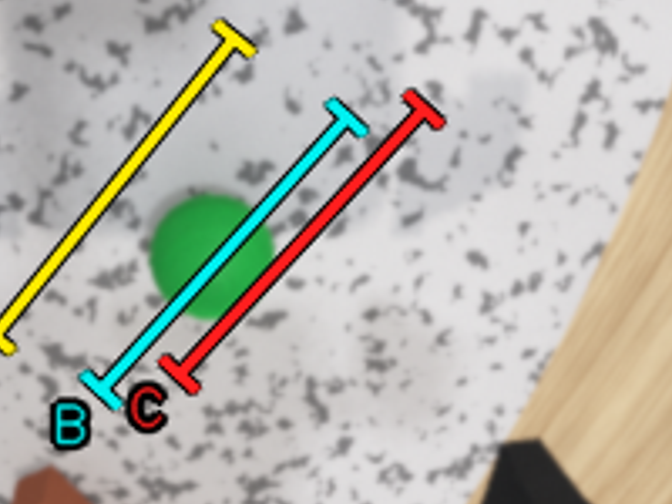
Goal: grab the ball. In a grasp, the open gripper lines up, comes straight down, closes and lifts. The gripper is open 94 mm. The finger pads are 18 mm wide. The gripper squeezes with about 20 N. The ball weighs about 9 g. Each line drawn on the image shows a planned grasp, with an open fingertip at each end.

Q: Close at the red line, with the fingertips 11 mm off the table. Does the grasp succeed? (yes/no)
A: no
